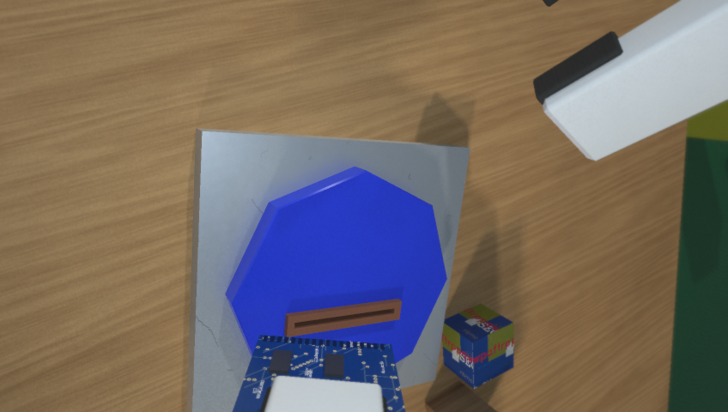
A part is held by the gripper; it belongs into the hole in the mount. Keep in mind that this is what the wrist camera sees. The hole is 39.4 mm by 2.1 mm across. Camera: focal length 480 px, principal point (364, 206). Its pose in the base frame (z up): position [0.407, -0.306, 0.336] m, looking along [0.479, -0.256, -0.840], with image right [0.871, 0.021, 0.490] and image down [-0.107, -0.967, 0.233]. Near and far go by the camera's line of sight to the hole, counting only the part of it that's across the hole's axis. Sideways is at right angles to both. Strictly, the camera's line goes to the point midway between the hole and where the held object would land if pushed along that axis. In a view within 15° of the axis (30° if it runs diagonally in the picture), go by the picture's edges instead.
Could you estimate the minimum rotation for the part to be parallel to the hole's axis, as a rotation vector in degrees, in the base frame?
[3, 27, 0]
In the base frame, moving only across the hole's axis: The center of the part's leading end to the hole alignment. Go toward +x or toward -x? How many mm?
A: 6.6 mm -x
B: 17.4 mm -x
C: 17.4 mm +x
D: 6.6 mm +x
C
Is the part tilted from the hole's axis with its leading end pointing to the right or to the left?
Right
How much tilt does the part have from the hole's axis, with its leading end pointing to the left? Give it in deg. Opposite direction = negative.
-19
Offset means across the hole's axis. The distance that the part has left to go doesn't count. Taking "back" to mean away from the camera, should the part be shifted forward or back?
back
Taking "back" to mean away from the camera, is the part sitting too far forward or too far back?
too far forward
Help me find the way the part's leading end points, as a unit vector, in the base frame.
[0.45, -0.05, -0.89]
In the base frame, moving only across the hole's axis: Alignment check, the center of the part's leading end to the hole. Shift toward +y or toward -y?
-y
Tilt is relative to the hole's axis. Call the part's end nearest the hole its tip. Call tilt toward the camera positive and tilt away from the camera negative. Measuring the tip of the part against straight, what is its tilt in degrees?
-20°
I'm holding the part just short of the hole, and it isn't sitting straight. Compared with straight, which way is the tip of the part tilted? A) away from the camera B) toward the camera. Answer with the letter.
A
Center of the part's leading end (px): (325, 341)
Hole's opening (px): (347, 318)
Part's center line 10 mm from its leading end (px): (324, 359)
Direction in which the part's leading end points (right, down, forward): [-0.05, -0.21, 0.98]
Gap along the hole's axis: 19.2 mm
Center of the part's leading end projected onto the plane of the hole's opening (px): (301, 314)
